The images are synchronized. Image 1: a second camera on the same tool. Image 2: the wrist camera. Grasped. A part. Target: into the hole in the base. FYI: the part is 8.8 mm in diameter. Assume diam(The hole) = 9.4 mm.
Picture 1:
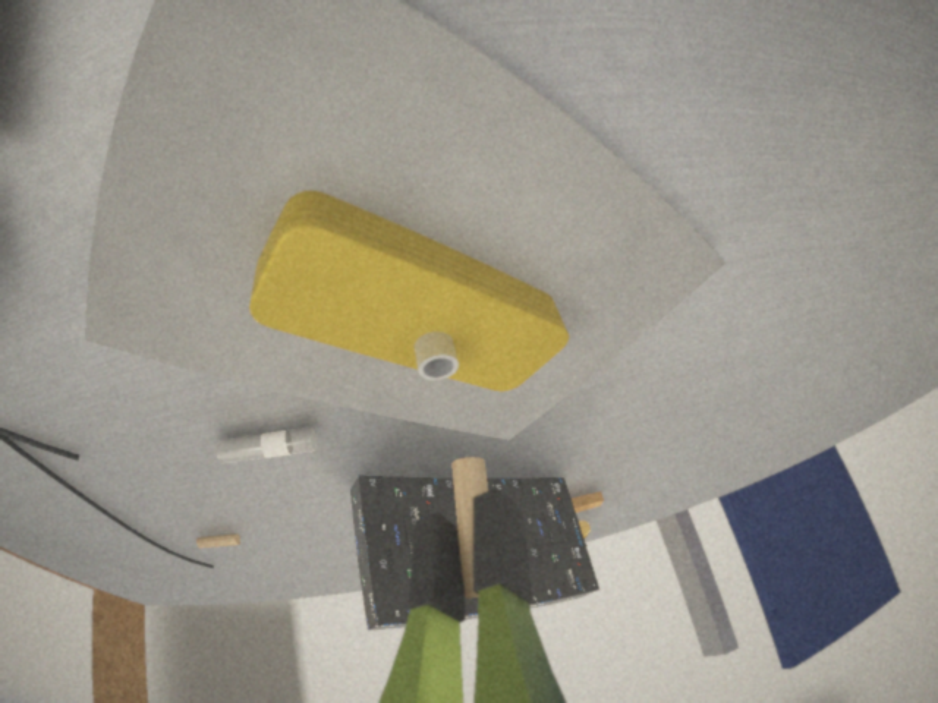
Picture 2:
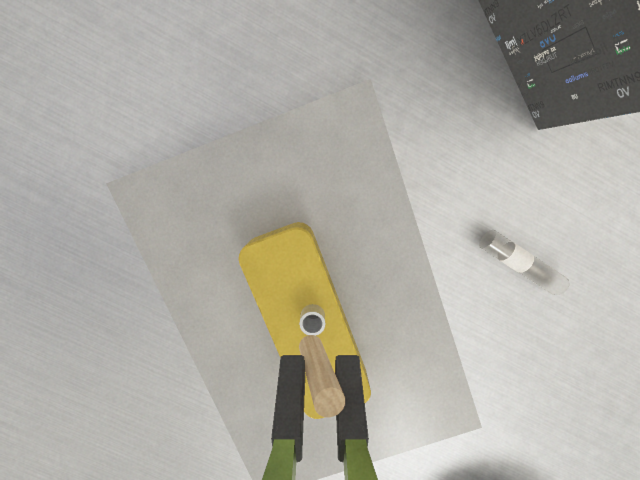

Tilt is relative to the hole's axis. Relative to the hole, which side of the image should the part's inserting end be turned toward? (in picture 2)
Right

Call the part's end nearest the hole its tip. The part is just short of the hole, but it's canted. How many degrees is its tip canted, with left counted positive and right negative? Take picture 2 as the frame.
+10°

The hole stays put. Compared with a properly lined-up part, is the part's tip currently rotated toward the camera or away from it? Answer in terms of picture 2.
The tip is rotated 5° away from the camera.

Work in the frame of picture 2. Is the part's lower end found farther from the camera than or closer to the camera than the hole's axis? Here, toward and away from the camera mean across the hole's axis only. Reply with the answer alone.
Closer

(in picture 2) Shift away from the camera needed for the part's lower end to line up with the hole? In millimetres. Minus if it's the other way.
5
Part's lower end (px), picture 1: [468, 462]
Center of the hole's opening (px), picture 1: [438, 368]
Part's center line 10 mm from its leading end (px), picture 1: [472, 497]
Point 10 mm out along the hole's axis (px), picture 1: [444, 395]
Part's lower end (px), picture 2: [310, 345]
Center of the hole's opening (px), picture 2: [312, 323]
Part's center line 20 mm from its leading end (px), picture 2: [319, 372]
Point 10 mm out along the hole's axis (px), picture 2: [312, 333]
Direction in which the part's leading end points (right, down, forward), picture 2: [-0.17, -0.13, 0.98]
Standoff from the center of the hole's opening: 30 mm
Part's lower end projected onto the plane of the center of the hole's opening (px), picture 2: [312, 313]
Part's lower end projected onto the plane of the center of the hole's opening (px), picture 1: [448, 374]
